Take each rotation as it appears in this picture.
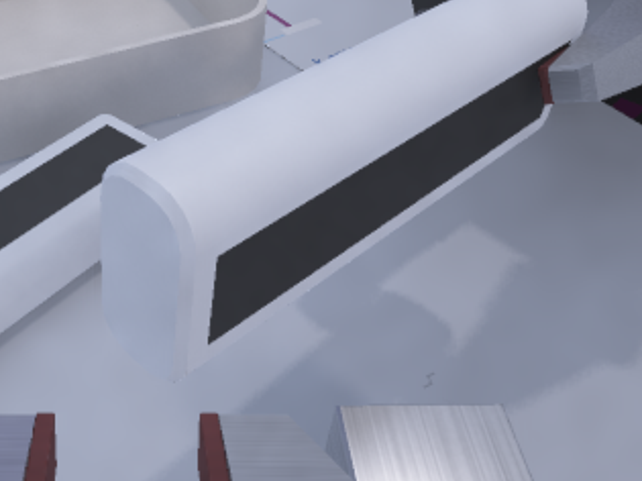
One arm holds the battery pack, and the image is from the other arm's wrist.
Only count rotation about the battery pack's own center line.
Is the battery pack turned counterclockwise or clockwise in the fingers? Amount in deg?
clockwise, 28°

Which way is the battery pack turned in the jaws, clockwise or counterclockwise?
clockwise

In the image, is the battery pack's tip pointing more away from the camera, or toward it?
toward
